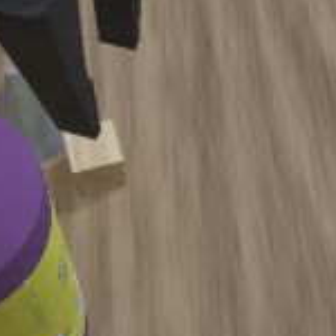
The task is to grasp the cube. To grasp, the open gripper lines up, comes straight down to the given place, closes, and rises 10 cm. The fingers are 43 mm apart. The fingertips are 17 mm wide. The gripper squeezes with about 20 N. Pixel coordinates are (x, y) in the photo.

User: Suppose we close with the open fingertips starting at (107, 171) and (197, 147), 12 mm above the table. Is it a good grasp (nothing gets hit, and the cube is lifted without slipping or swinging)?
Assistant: No.
